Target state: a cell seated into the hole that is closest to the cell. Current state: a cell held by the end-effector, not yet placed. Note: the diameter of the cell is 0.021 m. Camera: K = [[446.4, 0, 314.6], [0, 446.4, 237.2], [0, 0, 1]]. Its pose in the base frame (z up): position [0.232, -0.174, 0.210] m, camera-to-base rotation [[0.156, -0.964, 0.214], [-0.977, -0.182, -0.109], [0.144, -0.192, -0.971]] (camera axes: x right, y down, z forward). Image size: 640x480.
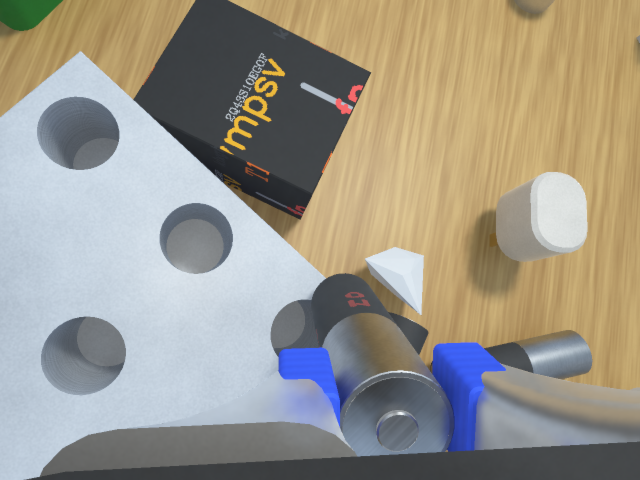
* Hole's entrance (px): (304, 333)
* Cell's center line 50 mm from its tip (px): (373, 374)
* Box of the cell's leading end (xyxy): [311, 273, 374, 334]
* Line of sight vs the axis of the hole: 16°
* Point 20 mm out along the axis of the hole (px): (321, 342)
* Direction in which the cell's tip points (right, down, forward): [-0.07, -0.16, 0.98]
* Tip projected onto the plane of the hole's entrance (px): (337, 303)
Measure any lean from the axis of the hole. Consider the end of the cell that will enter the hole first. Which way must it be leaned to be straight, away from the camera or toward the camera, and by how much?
Toward the camera, 6°
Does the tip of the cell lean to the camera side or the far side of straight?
It leans to the far side, by 6°.
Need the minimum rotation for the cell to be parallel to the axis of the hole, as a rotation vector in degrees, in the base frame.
[8, 16, 3]
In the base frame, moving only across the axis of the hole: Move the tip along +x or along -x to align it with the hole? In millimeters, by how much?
-x, 12 mm
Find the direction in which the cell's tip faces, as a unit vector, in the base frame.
[0.36, -0.01, -0.93]
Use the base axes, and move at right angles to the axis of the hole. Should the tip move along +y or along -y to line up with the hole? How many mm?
+y, 10 mm
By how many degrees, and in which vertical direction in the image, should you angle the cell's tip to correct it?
17° down
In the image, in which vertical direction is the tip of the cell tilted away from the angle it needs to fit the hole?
Up
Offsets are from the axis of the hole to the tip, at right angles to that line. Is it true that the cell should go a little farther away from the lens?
No
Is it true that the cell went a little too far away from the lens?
Yes
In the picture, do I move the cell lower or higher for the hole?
Move it lower in the picture.
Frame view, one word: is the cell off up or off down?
up
